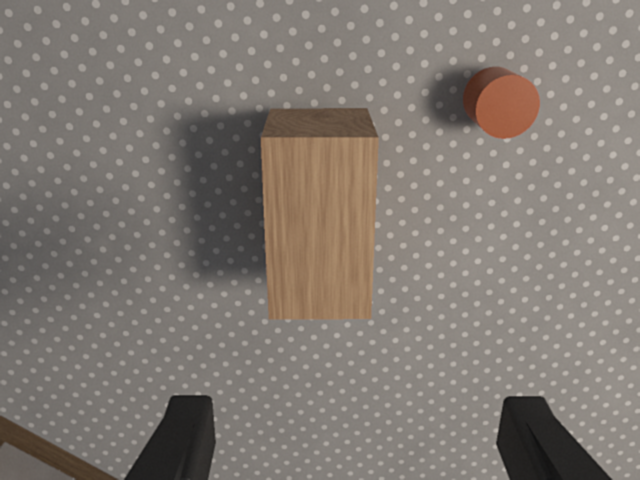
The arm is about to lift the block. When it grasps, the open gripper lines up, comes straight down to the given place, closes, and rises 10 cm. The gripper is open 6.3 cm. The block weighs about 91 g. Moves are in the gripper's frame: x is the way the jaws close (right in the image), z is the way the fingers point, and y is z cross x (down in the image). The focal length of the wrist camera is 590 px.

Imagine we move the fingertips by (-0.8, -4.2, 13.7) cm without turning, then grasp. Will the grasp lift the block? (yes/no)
yes

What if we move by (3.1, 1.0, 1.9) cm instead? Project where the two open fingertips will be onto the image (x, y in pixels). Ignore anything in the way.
(349, 400) and (592, 401)

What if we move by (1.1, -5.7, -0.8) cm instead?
(249, 190) and (621, 193)

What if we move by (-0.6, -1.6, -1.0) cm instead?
(170, 390) and (492, 391)

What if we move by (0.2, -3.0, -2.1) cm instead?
(196, 367) and (570, 368)
